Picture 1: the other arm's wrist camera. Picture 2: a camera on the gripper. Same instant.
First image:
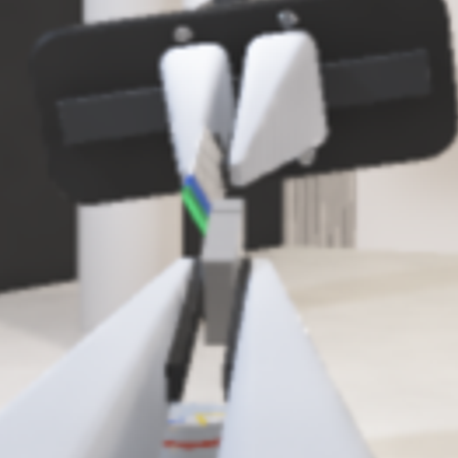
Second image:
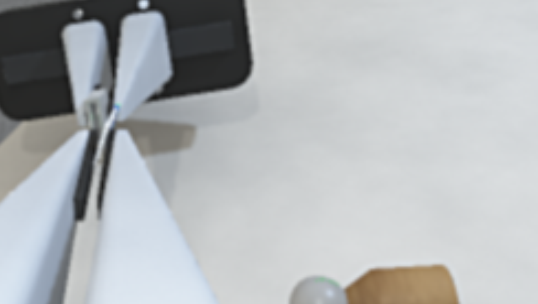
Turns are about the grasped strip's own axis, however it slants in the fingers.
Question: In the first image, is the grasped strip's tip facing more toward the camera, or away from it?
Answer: toward

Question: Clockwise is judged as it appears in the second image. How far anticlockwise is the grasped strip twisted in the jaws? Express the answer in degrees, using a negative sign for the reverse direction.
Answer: -19

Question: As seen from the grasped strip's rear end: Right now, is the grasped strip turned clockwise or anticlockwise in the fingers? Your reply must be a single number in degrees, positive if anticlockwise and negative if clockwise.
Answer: -19

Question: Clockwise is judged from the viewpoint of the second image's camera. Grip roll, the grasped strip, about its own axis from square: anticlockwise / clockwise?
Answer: clockwise
